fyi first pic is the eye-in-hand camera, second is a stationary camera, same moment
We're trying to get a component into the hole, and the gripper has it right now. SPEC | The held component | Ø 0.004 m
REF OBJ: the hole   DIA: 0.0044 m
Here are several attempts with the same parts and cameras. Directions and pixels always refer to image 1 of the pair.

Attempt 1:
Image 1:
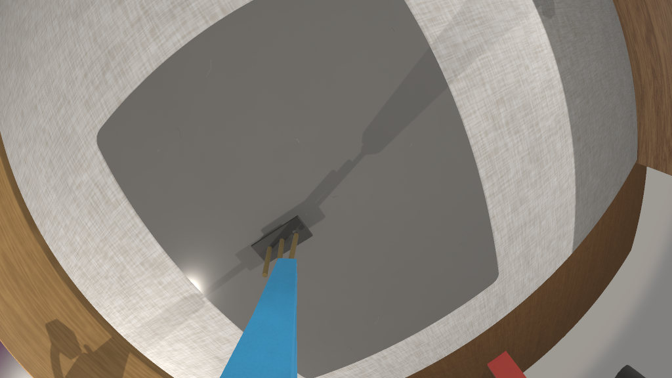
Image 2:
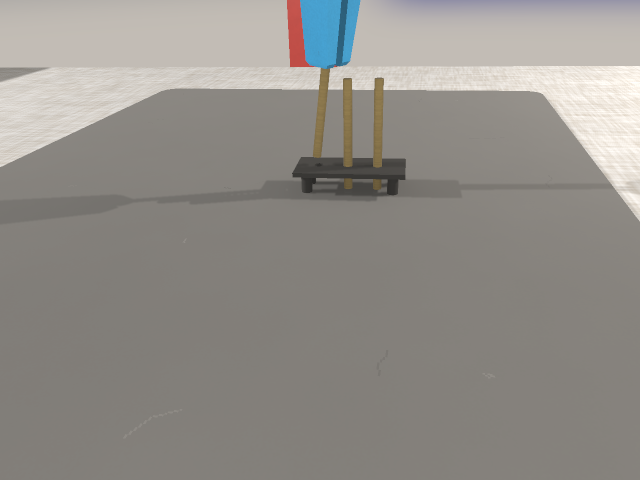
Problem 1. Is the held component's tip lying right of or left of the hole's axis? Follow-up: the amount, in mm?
Right, 1.3 mm

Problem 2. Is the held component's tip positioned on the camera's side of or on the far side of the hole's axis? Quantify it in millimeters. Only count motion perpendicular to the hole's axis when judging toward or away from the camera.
Far side, 0.1 mm

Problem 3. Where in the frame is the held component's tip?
(296, 234)

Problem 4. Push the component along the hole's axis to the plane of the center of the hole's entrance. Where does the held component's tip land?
(296, 232)

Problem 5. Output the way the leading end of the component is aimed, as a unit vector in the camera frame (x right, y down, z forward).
[-0.04, -0.37, 0.93]

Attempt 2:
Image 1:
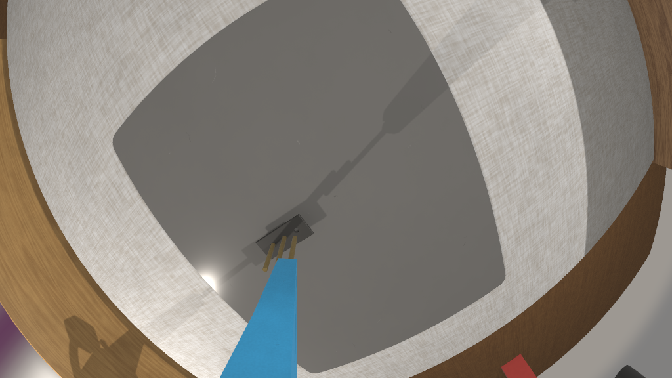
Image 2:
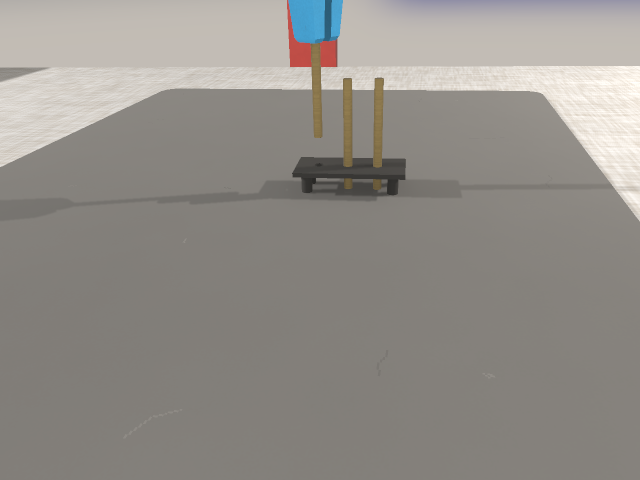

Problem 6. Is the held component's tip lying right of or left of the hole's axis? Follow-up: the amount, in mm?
0.0 mm

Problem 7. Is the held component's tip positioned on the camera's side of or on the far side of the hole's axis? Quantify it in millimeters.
0.0 mm

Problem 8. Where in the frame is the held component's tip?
(295, 237)

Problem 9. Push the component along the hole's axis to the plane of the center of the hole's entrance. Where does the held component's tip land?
(296, 230)

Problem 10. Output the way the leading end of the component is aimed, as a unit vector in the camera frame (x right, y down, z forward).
[-0.07, -0.32, 0.95]

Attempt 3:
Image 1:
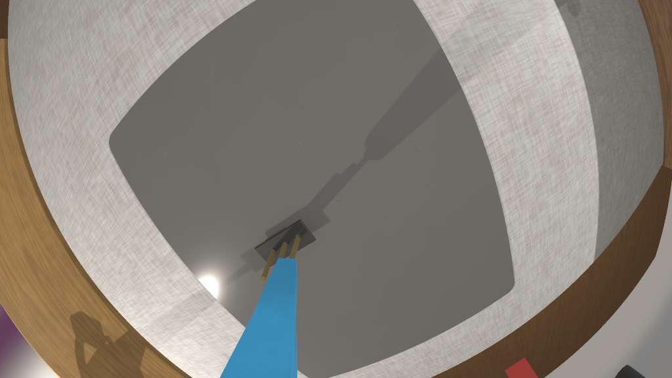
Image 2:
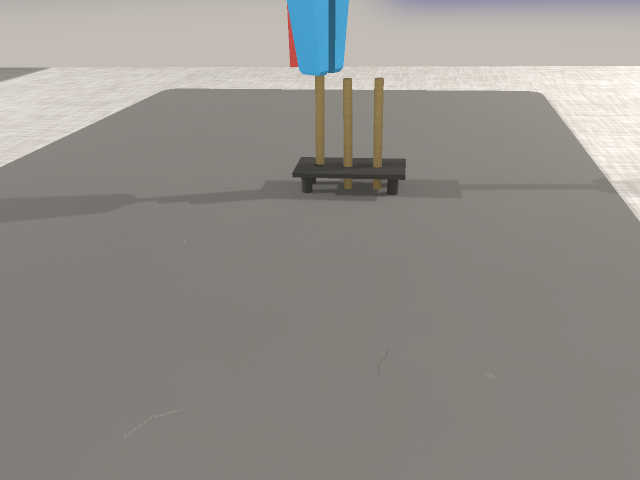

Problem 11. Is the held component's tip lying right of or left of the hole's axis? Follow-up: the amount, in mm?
Right, 0.6 mm

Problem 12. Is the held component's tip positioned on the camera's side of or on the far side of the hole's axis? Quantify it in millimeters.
Far side, 1.0 mm

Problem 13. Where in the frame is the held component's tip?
(298, 237)

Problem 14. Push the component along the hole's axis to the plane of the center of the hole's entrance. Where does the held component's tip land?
(298, 237)

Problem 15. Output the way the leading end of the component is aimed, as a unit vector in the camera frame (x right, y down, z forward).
[-0.01, -0.31, 0.95]

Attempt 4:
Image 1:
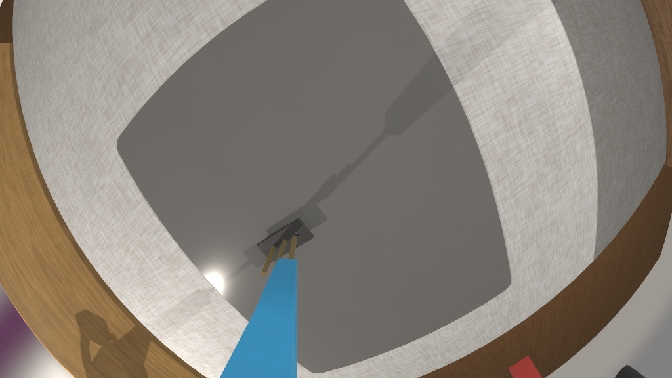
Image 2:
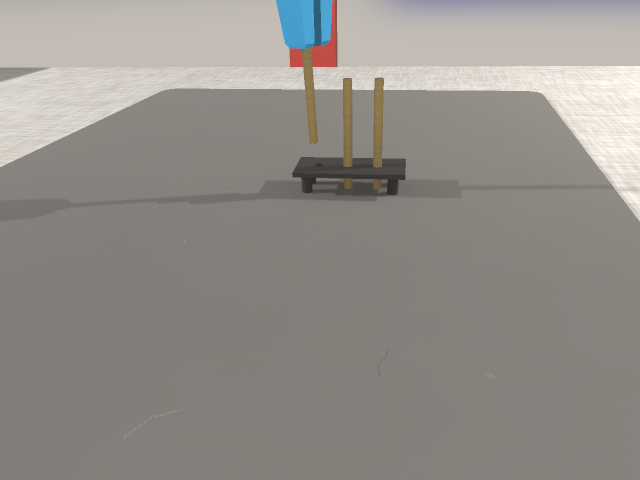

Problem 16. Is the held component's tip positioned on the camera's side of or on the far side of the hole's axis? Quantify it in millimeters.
Camera's side, 2.7 mm

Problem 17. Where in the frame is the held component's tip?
(295, 237)

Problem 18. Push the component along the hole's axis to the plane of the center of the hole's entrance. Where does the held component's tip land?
(296, 231)

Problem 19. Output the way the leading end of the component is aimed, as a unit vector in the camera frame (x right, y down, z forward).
[-0.07, -0.32, 0.95]

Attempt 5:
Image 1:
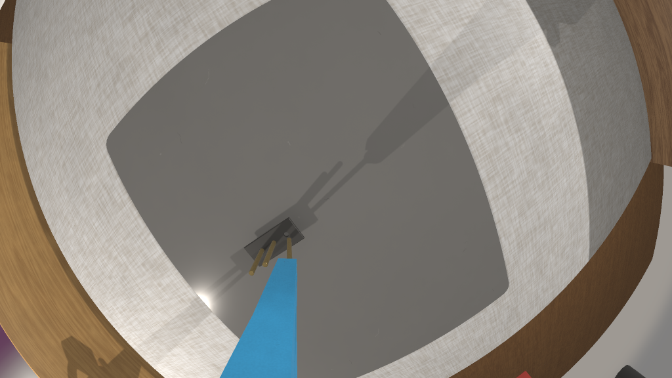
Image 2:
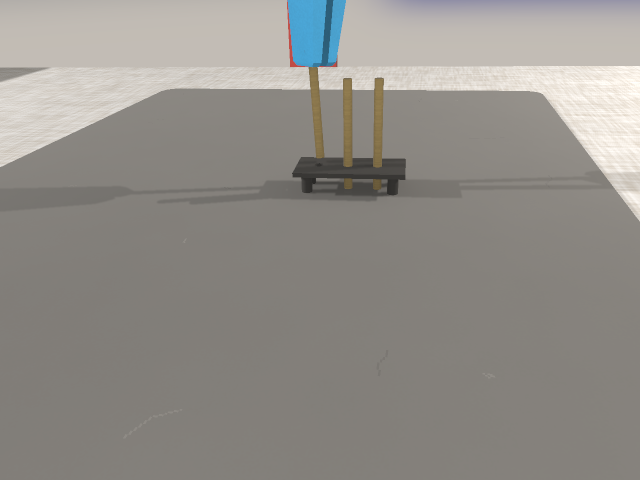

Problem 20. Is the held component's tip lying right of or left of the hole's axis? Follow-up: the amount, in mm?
Right, 3.4 mm

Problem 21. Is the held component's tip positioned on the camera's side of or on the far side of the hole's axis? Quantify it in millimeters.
Far side, 2.6 mm

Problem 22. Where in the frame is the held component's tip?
(289, 239)

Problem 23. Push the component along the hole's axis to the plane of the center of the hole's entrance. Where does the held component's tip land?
(289, 238)

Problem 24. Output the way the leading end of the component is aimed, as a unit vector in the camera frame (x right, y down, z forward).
[-0.19, -0.27, 0.94]
